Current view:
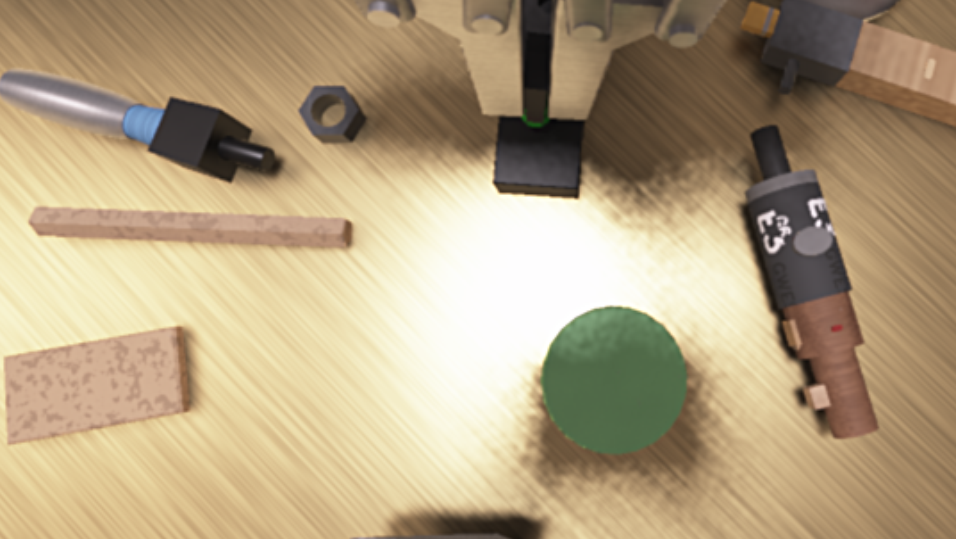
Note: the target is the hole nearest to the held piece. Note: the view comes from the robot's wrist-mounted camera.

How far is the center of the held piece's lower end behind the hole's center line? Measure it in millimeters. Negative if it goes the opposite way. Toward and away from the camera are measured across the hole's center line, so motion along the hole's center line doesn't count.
-0.8

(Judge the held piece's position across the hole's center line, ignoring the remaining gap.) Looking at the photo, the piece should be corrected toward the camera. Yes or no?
No

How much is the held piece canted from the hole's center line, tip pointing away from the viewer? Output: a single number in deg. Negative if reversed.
-1

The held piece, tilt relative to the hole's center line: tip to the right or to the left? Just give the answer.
left

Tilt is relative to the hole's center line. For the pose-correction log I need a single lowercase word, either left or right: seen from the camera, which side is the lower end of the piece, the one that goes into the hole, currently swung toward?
left

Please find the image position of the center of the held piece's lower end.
(535, 114)

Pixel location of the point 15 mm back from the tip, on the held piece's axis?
(536, 86)

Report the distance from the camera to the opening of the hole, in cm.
16.5 cm

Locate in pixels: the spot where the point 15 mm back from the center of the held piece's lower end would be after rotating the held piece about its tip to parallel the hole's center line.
(530, 89)

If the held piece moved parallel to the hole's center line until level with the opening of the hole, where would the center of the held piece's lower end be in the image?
(537, 123)

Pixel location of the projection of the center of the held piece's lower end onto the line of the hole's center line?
(540, 110)
